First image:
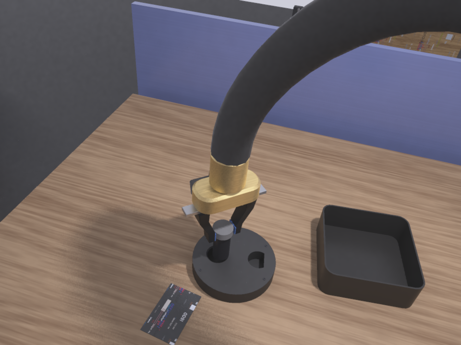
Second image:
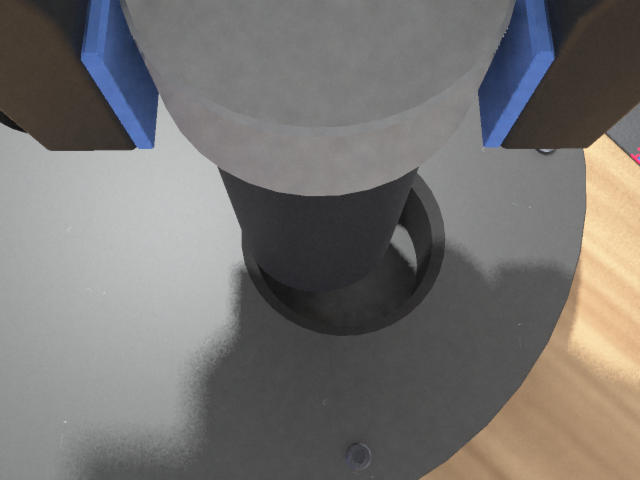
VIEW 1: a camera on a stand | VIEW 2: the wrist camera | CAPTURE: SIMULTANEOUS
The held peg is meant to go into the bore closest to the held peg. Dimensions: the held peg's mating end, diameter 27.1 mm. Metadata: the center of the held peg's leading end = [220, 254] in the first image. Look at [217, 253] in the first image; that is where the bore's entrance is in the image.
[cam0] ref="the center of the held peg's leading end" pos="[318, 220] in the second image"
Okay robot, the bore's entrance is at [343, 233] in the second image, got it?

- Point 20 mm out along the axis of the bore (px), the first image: [218, 246]
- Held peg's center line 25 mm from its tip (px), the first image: [221, 244]
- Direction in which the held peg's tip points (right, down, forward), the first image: [-0.07, 0.77, 0.63]
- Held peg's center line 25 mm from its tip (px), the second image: [318, 162]
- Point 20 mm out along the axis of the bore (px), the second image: [347, 192]
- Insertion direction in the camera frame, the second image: [-0.01, 0.31, 0.95]
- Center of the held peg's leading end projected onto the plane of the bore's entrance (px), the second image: [318, 220]
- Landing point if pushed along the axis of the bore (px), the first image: [220, 254]
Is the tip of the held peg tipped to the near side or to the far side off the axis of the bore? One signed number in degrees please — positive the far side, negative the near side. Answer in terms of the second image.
0.3
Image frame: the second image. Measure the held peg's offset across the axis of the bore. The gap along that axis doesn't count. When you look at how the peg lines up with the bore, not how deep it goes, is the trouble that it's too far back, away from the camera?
Yes
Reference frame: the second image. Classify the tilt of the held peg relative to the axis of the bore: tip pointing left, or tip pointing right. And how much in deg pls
Left, 0.3 degrees
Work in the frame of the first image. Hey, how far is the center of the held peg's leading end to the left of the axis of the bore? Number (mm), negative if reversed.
-5.2
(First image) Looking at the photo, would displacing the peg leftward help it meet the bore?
Yes
